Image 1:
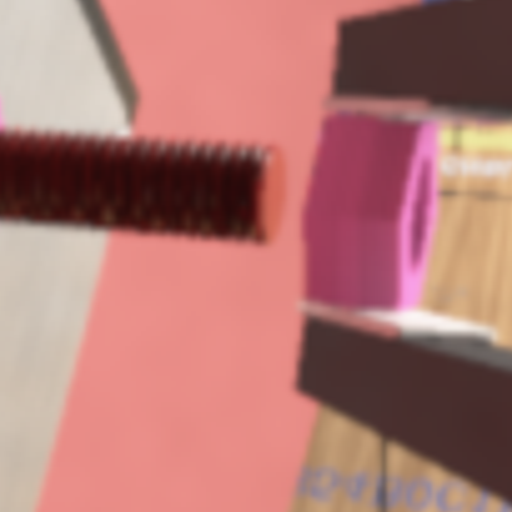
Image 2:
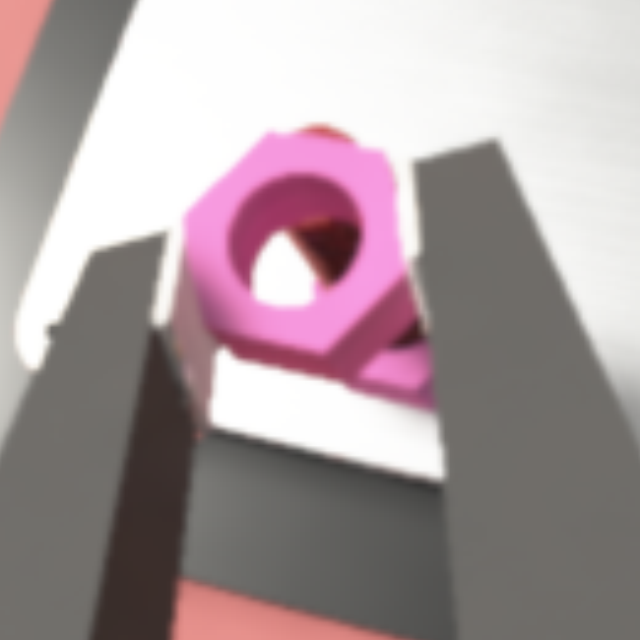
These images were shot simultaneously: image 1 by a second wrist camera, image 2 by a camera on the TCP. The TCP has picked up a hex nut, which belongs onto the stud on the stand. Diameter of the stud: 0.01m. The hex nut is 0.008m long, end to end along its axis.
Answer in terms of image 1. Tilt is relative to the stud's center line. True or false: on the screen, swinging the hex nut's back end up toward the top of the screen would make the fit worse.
False
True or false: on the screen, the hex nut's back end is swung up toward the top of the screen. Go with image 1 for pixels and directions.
False
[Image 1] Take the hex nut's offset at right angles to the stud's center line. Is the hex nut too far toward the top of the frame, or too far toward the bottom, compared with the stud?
Too far toward the bottom
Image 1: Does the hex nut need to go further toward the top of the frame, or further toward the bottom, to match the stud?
Further toward the top
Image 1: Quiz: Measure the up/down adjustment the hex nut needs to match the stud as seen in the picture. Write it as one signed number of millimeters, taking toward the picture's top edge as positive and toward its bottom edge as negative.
+1 mm
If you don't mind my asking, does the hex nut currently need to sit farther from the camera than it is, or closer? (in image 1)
farther
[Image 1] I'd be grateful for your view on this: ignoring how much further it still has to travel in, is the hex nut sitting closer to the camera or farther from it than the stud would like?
closer
